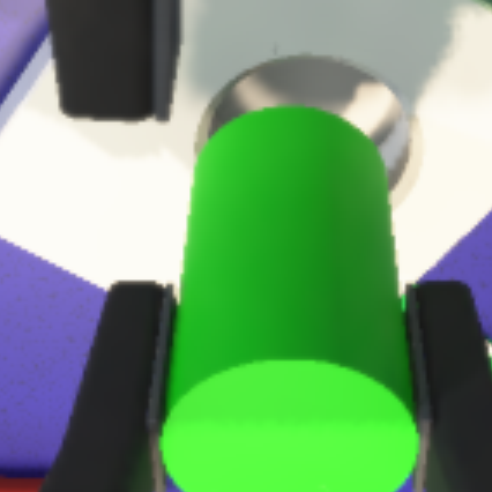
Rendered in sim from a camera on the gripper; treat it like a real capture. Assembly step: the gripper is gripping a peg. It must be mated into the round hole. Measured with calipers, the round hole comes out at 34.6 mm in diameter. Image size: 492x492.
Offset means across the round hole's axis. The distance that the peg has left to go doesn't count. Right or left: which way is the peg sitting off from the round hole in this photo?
left

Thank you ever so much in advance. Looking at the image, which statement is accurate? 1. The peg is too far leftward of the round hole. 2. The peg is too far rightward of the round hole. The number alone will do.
1

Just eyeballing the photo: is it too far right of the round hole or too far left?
It's too far left.
